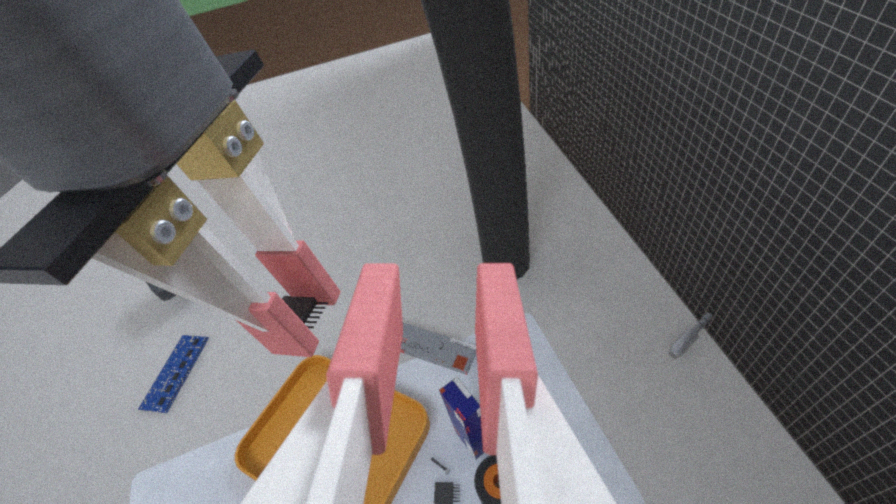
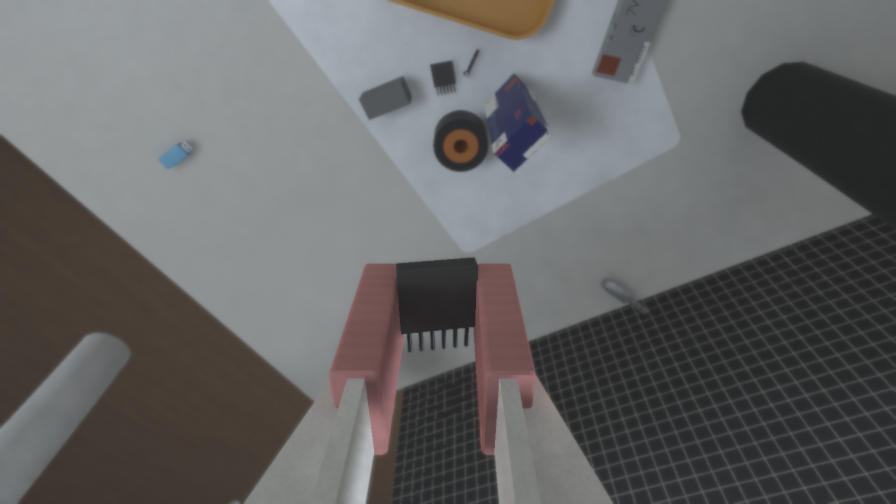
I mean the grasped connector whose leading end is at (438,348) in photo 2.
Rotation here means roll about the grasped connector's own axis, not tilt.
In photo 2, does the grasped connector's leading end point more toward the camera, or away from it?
away
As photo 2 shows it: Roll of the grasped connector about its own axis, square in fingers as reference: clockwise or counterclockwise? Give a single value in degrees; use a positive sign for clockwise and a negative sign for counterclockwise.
-8.8
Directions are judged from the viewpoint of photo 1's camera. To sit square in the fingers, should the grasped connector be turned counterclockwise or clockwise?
counterclockwise
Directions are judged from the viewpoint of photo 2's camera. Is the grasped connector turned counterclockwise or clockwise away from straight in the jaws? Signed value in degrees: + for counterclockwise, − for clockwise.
8.8
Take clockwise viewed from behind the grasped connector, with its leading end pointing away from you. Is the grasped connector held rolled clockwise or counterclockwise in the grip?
counterclockwise
